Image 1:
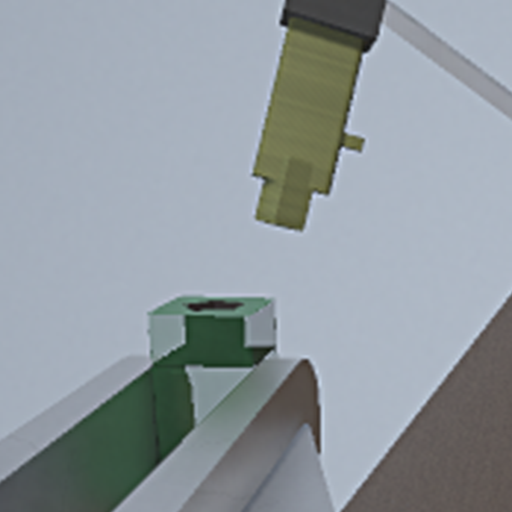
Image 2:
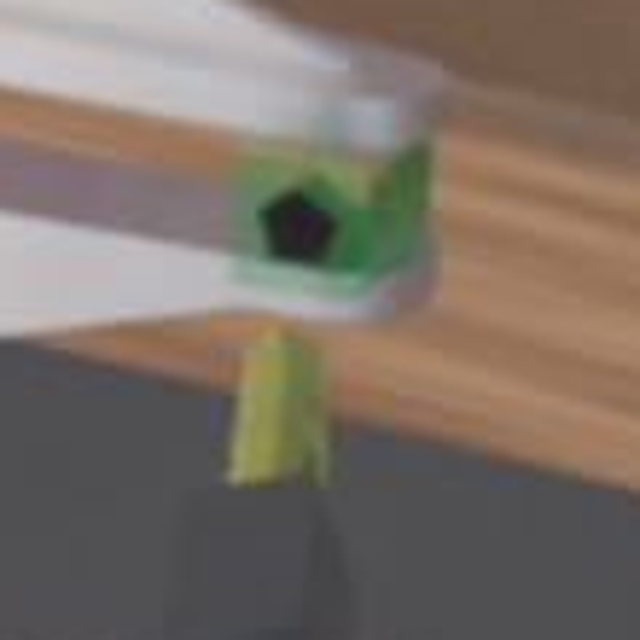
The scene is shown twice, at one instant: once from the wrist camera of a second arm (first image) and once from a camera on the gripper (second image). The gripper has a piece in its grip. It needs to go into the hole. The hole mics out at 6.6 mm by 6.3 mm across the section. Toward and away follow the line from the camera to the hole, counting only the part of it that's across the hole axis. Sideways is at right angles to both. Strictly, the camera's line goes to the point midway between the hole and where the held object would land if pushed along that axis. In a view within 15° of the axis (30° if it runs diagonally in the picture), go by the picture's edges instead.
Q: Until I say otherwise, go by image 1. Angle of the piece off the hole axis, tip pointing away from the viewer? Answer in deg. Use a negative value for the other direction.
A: -9
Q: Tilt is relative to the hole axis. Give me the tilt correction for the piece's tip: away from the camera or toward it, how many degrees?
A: Away from the camera, 9°
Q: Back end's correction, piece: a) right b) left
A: b
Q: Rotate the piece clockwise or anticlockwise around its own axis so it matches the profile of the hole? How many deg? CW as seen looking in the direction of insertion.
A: 17 degrees clockwise
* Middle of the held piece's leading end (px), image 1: (281, 226)
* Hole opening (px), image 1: (214, 305)
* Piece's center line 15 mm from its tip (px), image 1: (310, 102)
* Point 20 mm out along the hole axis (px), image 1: (204, 131)
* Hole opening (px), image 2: (298, 229)
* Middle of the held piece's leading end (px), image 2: (291, 355)
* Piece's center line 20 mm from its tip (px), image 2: (274, 507)
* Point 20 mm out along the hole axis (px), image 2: (220, 308)
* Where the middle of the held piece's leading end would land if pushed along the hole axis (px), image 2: (323, 317)
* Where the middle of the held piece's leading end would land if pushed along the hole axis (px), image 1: (284, 303)
